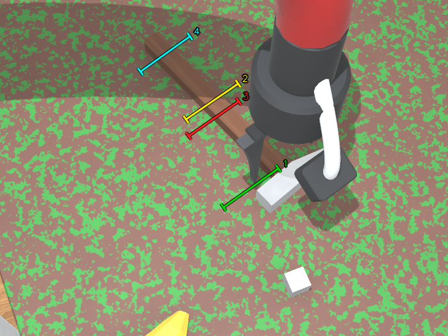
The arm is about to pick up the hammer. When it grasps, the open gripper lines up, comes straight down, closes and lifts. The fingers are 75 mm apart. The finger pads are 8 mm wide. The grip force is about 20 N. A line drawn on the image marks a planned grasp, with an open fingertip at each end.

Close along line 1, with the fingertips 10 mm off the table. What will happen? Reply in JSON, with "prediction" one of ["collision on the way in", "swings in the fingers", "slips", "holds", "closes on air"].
{"prediction": "collision on the way in"}
